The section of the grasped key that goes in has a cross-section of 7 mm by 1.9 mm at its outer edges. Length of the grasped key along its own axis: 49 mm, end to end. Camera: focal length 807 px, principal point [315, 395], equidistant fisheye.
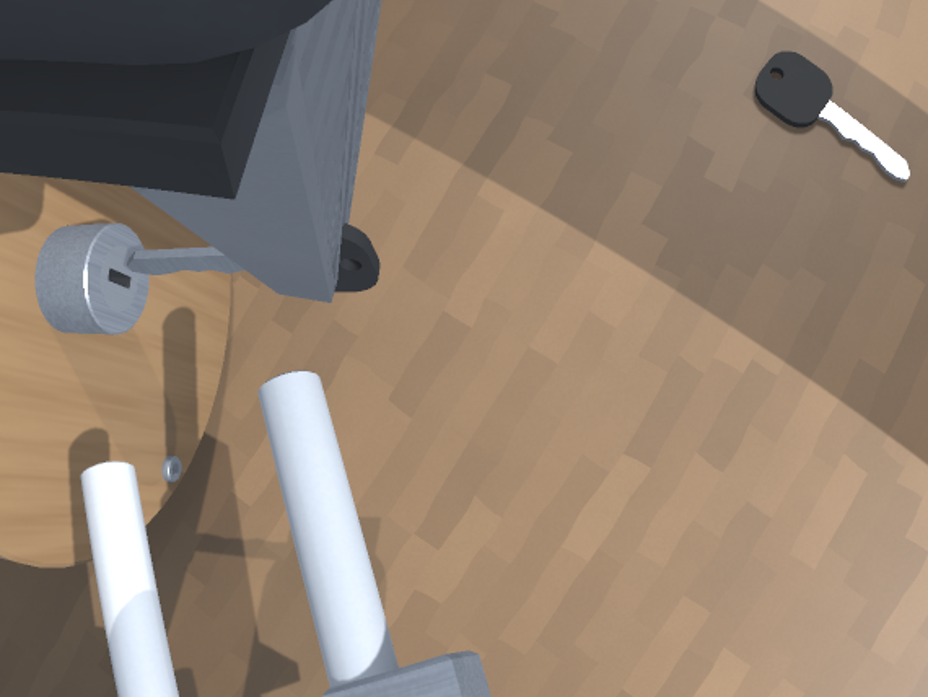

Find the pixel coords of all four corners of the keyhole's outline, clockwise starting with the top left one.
[109, 267], [131, 277], [129, 289], [107, 280]

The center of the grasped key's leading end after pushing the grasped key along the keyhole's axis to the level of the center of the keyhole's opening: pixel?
[121, 264]

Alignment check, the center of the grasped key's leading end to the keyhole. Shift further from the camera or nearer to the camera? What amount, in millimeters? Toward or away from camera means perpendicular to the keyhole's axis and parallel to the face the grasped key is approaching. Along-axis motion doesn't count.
0.7 mm nearer

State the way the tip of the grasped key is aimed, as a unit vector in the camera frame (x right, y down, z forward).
[-0.94, -0.04, 0.34]

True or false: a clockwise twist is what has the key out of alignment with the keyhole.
True

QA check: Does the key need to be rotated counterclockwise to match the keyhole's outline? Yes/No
Yes

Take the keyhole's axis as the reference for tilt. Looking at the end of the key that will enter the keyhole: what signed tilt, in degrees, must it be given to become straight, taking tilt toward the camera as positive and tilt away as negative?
-2°

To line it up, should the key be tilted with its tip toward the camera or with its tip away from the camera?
Tilt it 2° with its tip away from the camera.

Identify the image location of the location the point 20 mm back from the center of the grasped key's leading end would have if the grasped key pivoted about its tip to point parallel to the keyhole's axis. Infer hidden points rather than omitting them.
[219, 263]

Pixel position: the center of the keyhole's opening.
[119, 278]

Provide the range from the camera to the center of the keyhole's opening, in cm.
16.1 cm

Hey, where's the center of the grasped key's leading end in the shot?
[130, 264]

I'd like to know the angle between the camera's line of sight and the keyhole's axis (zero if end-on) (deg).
54

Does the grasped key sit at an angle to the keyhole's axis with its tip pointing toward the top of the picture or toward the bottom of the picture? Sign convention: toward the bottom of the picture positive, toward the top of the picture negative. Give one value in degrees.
1
